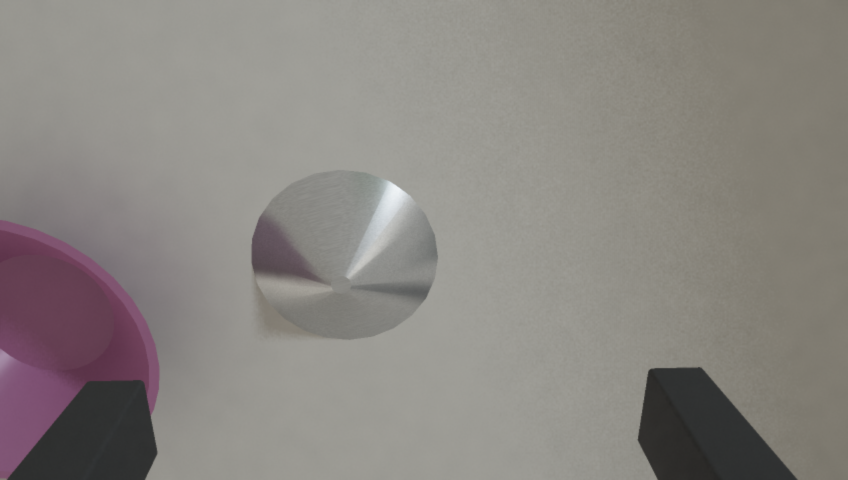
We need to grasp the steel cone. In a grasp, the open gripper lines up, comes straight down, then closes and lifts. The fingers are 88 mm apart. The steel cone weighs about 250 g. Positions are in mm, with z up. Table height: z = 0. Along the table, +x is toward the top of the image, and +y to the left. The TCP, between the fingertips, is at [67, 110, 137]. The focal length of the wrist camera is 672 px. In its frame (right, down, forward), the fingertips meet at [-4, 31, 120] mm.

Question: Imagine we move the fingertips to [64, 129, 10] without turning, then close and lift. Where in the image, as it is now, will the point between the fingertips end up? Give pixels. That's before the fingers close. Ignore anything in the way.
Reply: [342, 197]

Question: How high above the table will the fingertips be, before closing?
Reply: 10 mm

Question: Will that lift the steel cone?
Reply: No.
